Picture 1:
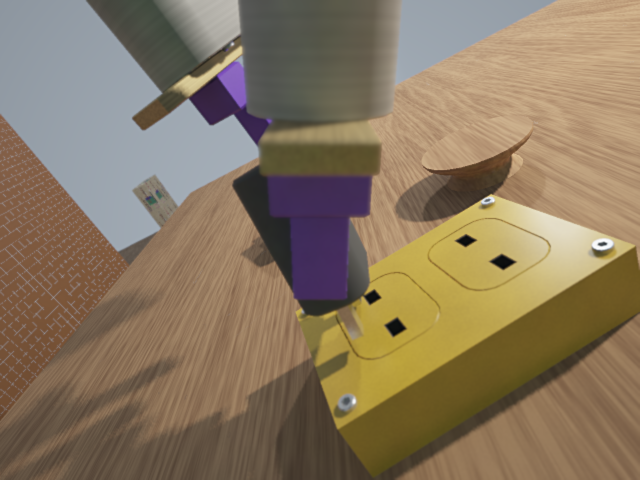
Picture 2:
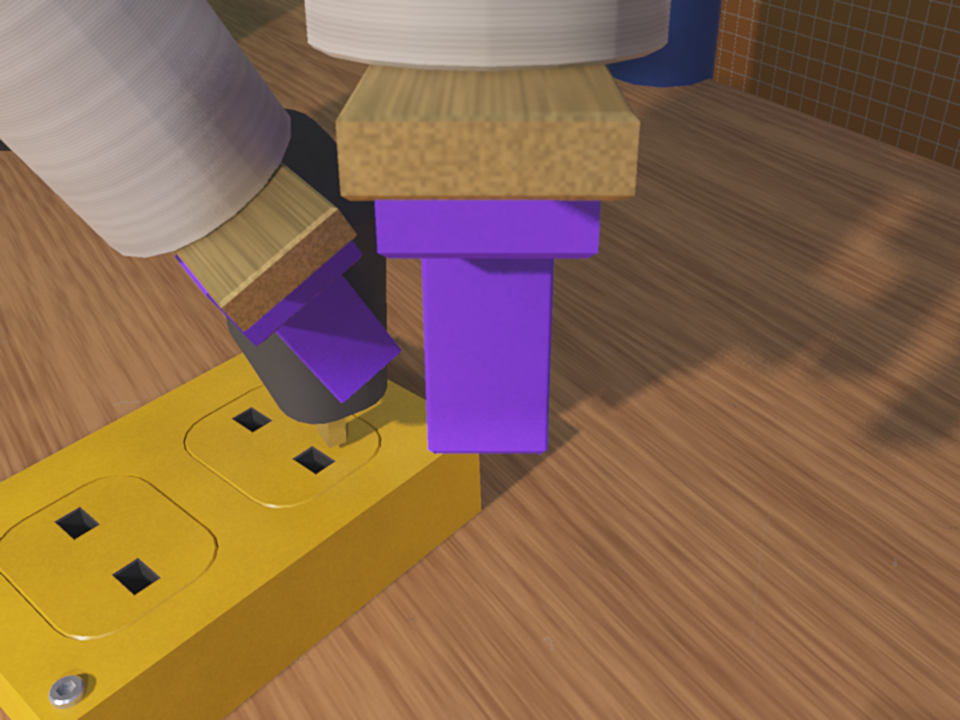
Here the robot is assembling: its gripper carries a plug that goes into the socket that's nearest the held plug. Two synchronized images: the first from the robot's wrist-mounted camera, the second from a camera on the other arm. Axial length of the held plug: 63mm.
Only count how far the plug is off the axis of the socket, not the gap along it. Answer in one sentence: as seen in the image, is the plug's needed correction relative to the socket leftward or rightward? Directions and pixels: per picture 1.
Its needed correction is rightward.

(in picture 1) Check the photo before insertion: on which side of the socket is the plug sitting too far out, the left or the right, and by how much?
The left, 9.0 mm

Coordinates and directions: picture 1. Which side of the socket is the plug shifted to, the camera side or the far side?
The camera side, 1.0 mm.

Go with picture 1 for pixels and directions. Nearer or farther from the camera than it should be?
nearer

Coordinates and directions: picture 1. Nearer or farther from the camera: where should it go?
farther

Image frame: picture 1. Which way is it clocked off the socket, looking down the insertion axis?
Clockwise

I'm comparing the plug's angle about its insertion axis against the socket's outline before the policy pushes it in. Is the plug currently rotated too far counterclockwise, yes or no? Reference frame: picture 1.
No.

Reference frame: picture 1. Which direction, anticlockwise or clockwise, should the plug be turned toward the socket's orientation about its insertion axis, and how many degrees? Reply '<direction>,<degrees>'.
anticlockwise,15

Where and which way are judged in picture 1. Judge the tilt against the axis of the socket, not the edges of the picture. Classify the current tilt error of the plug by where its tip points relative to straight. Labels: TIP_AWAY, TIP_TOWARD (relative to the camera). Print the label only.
TIP_TOWARD
